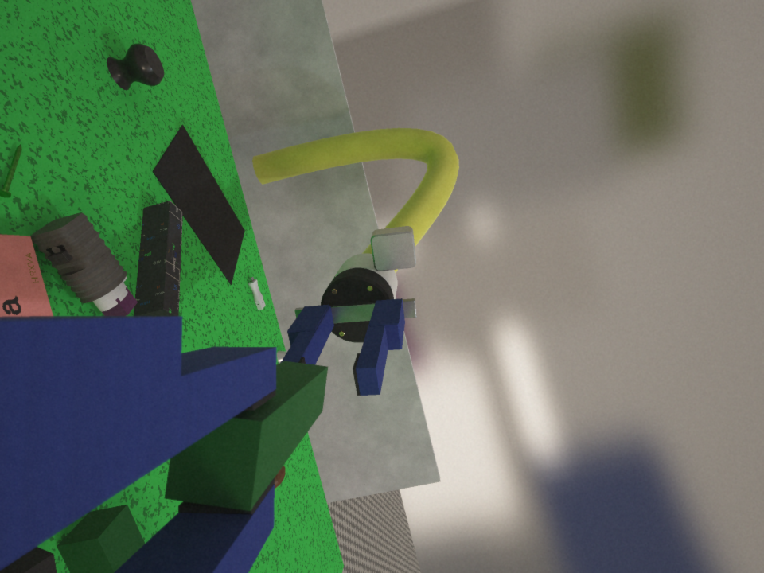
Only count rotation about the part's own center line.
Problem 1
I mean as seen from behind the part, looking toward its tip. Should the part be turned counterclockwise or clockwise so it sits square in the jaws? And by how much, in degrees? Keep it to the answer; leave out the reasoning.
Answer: 7° counterclockwise
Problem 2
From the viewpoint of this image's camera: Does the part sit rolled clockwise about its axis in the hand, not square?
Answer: yes
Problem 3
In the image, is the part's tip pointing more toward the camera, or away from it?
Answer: away
